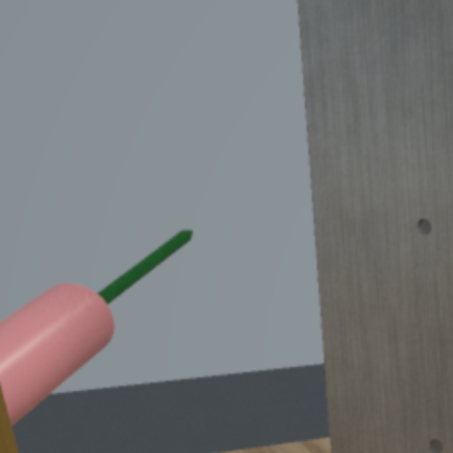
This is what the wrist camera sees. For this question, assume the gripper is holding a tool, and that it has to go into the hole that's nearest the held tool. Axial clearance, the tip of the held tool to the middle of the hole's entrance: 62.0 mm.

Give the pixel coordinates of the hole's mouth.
[424, 226]
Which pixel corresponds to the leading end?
[192, 230]
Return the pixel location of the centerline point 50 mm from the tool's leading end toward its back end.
[32, 352]
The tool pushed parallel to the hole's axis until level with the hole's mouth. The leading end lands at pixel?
[416, 196]
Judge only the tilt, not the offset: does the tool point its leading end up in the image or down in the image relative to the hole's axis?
up
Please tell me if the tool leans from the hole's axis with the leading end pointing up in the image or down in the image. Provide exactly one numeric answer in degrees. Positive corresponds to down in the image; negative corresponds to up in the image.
-13
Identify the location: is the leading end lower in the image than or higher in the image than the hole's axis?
higher
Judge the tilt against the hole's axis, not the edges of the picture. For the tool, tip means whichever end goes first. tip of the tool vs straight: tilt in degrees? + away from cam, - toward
+18°
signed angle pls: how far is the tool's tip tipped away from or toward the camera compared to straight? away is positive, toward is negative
+18°
